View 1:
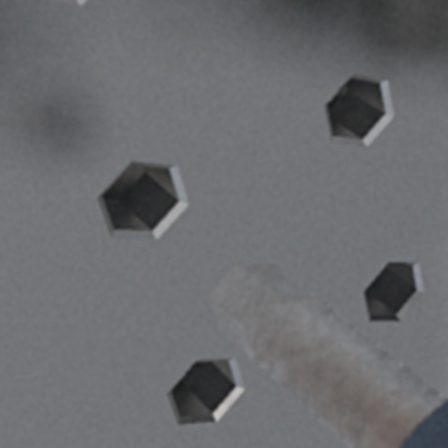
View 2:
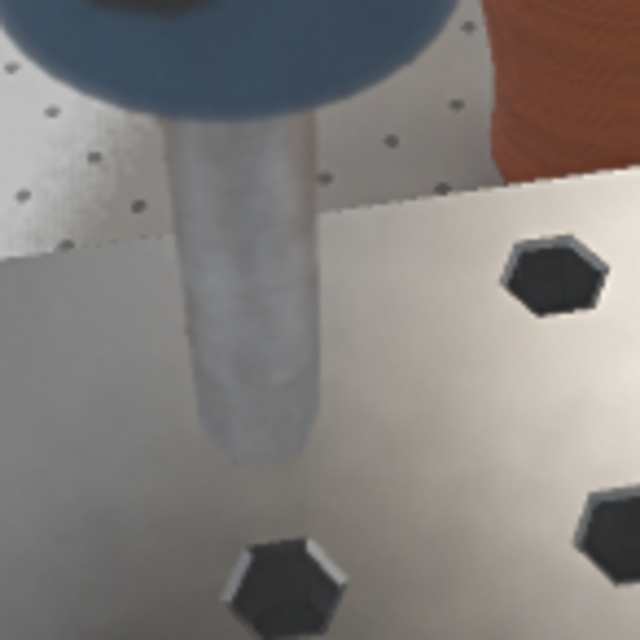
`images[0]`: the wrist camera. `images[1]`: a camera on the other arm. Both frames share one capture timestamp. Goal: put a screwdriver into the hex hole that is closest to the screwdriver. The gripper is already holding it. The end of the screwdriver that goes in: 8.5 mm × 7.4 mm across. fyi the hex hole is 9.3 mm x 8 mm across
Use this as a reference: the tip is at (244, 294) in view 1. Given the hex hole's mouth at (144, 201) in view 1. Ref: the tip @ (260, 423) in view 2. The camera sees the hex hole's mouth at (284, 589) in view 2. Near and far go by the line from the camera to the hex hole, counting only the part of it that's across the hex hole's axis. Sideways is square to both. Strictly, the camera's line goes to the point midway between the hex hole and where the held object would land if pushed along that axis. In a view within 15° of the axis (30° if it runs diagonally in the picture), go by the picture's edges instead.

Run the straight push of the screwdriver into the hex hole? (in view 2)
No. Swing the screwdriver's tail end 2° to the left, pivoting on its tip. Then slide it straight in.
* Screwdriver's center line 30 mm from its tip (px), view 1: (410, 433)
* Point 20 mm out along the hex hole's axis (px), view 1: (227, 275)
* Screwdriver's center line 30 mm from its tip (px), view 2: (238, 112)
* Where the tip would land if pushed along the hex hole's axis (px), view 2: (283, 587)
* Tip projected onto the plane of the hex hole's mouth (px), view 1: (142, 202)
